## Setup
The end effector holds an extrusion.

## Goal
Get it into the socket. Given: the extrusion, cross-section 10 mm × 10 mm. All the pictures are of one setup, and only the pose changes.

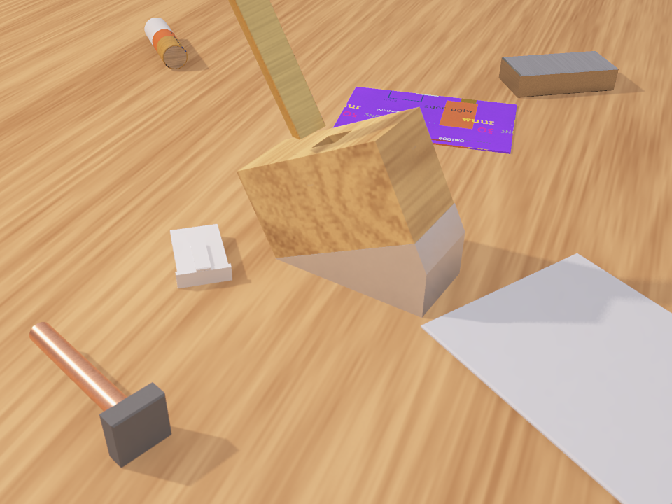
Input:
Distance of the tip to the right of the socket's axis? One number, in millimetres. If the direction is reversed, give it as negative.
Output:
-6.1

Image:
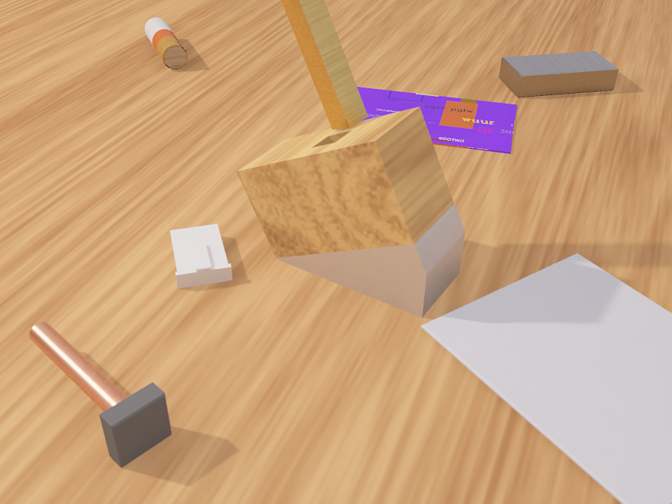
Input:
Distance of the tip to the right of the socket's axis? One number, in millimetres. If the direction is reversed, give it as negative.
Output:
+8.0
